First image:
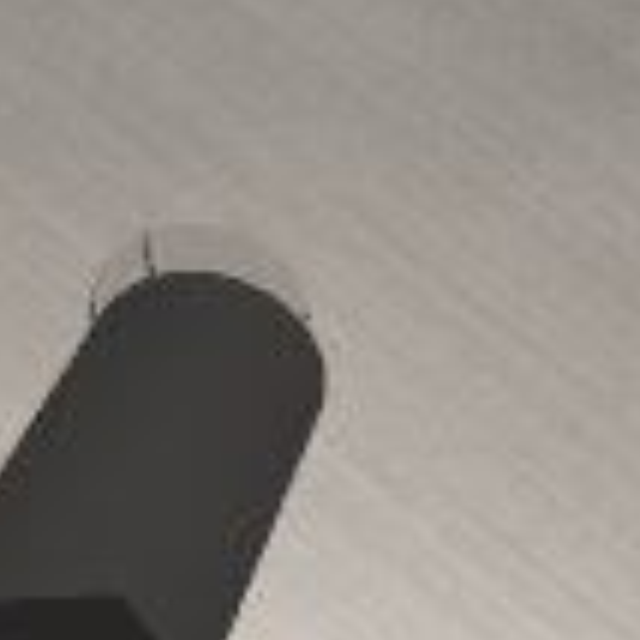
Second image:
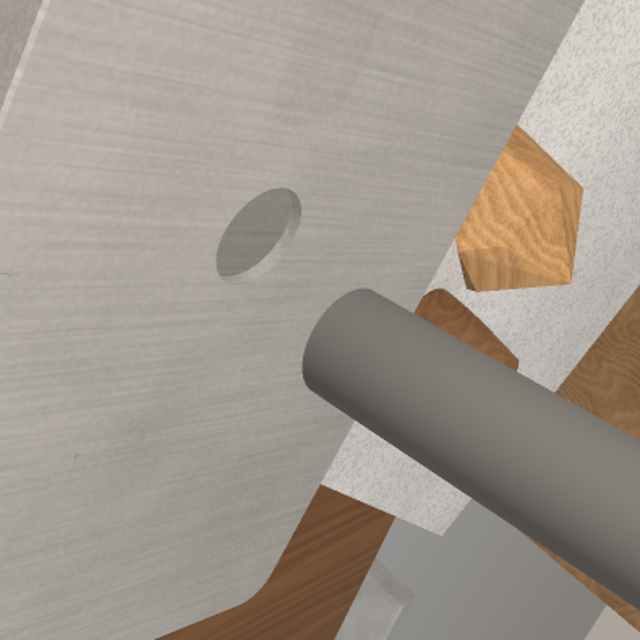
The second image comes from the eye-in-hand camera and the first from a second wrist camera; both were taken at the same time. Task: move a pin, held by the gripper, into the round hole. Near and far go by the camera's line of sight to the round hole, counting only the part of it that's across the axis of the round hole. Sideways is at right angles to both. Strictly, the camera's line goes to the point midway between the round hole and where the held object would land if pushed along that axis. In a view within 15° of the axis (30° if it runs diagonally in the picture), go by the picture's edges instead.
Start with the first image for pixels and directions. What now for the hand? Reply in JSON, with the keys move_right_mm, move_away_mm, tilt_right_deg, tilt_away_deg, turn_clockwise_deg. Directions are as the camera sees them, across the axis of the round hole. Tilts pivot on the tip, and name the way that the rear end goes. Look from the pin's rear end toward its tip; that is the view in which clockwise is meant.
{"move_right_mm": -1.8, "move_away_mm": 2.8, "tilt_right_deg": -1, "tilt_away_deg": -9, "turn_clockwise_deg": 0}
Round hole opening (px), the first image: [197, 319]
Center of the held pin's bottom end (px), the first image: [203, 369]
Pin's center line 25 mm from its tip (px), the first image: [100, 567]
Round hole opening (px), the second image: [259, 236]
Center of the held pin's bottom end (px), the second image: [344, 341]
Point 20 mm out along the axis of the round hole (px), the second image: [377, 330]
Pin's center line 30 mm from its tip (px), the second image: [568, 479]
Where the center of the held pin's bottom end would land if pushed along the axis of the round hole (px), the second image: [243, 259]
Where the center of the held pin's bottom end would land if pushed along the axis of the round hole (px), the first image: [244, 298]
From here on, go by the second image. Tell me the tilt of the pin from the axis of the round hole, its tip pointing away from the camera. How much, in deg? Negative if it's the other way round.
+7
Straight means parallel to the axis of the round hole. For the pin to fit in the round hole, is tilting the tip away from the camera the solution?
No
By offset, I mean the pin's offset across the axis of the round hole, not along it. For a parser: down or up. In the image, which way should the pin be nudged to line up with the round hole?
up
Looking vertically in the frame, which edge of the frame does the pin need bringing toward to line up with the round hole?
The top edge
